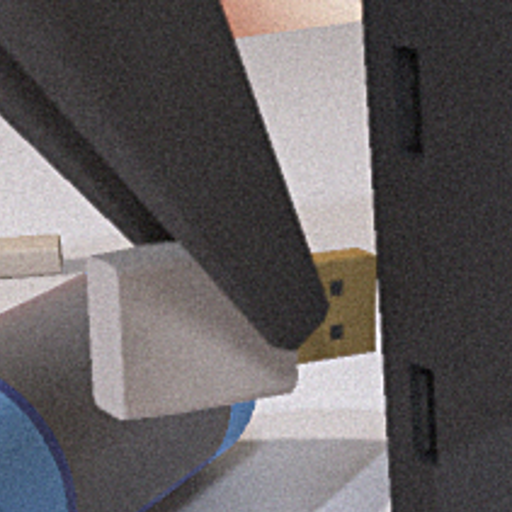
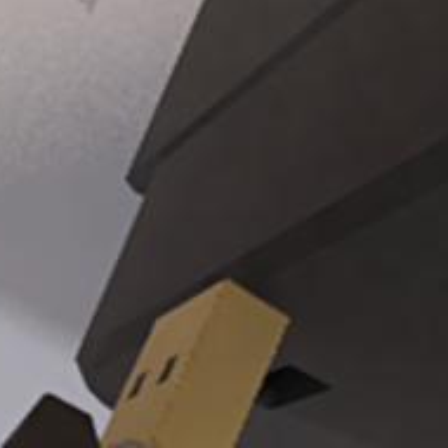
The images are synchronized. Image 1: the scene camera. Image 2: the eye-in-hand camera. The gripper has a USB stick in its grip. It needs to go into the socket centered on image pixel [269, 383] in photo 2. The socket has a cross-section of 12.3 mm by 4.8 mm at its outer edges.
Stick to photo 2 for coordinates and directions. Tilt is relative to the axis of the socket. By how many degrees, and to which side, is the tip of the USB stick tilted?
3° to the right
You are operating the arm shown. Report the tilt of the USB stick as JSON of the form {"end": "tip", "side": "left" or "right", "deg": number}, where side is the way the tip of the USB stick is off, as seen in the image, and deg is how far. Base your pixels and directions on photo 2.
{"end": "tip", "side": "right", "deg": 3}
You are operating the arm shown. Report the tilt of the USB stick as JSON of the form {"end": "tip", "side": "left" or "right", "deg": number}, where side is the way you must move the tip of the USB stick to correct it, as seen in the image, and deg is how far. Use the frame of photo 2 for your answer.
{"end": "tip", "side": "left", "deg": 3}
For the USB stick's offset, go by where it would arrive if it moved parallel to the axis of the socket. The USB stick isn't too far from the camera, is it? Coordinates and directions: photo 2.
No, it isn't.
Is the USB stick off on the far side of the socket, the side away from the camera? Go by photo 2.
No
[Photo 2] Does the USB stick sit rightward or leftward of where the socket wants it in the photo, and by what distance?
Leftward, 4 mm
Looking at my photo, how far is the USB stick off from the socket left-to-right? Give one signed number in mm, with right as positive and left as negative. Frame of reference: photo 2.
-4 mm
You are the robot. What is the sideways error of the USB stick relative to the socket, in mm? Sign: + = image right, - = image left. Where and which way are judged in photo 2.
-4 mm
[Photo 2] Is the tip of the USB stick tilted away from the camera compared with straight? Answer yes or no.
yes
